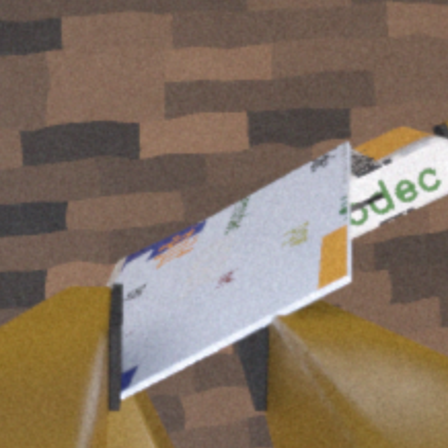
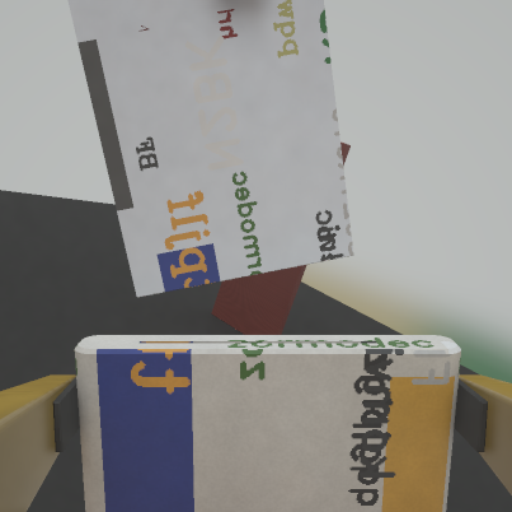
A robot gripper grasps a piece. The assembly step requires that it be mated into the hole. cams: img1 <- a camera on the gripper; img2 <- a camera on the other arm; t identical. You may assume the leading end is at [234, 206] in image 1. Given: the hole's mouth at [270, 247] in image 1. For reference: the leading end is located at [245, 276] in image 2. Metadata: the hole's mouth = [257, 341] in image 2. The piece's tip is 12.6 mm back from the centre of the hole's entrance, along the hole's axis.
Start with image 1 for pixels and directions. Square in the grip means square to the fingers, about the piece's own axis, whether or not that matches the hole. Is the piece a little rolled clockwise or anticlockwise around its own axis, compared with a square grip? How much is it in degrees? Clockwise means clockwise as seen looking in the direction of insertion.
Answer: 33 degrees anticlockwise

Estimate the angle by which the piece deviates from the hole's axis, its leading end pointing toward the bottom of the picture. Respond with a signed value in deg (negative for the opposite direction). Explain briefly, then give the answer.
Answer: Leading end at [234, 206]
50 mm back along its center line: [203, 283]
If it were straight, that would be at [243, 245]
The difference has a component of 39.3 px toward the bottom of the picture
At about 5.99 px/mm, that's 39.3 / 5.99 = 6.6 mm
Its tail end leans asin(6.6 / 50) = 8° that way, so its leading end points toward the top of the picture
=> -8

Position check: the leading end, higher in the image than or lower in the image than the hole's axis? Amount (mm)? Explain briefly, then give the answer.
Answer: Leading end at [234, 206], hole at [270, 247]
Gap along the axis ≈ 12.6 mm
Pushed straight in, it lands at [233, 198]
Its miss has a component of 48.8 px toward the top of the picture
Scale that way ≈ 4.45 px/mm
Offset = 48.8 / 4.45 = 11.0 mm
=> 11.0 mm higher

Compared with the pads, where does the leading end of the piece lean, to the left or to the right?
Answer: right

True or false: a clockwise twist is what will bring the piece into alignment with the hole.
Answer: True

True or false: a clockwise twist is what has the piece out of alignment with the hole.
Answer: False

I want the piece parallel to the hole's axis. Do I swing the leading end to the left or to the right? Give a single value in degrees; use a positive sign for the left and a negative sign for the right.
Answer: +7

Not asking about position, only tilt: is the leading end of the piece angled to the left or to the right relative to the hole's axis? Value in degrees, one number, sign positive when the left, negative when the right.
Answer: -7

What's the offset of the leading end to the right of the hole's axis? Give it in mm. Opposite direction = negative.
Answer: -8.4
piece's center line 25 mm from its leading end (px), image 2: [227, 173]
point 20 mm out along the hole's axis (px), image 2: [258, 255]
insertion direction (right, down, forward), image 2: [0.00, 0.96, 0.26]
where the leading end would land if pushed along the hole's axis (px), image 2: [245, 325]

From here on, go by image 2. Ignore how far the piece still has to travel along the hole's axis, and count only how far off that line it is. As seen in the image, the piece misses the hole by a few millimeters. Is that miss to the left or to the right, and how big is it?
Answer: To the left, 3.0 mm

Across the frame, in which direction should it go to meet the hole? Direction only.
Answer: right
